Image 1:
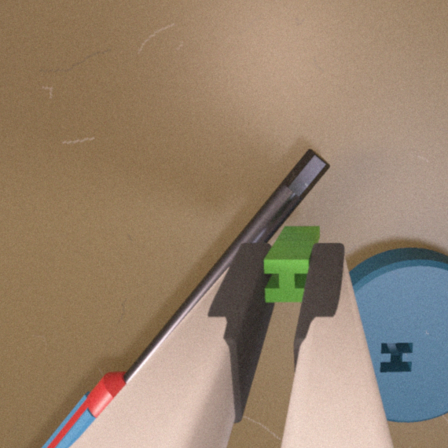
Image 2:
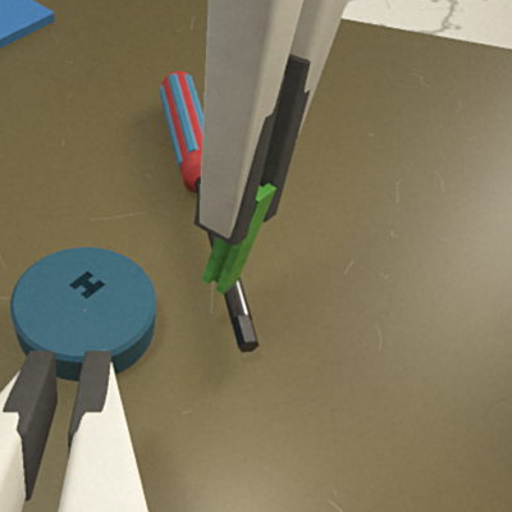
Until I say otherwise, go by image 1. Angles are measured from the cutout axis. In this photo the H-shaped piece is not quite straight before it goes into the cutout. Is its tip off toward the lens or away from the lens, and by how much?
Away from the lens, 6°

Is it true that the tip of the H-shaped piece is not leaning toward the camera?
Yes

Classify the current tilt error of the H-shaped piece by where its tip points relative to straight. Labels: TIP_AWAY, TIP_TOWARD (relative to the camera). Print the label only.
TIP_AWAY

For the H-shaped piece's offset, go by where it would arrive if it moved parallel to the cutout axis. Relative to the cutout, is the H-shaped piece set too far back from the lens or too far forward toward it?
Too far forward toward the lens, 37.5 mm.

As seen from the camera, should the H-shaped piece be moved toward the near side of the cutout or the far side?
far

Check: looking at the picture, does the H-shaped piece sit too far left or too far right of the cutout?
Too far left

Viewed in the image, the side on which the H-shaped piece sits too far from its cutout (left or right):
Left

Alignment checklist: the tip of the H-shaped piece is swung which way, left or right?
right

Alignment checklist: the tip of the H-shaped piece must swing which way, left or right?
left

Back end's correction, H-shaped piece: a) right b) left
a
